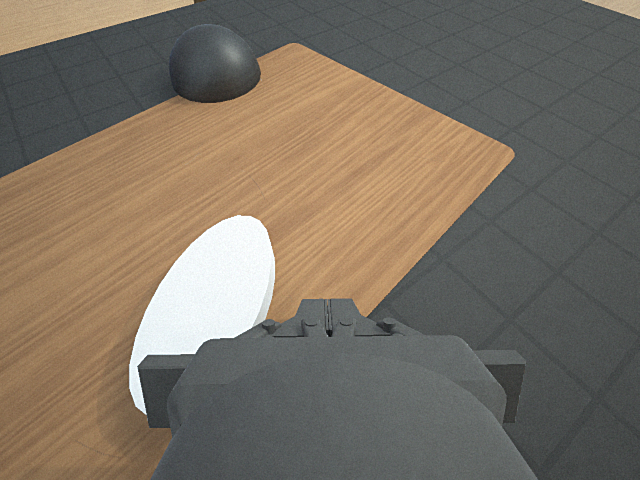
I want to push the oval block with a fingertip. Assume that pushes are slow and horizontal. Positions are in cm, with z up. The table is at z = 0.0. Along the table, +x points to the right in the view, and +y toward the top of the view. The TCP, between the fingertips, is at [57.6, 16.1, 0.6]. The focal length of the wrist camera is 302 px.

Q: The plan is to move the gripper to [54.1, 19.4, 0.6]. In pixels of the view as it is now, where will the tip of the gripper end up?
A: [255, 245]

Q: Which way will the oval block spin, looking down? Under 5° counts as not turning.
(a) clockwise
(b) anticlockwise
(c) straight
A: b
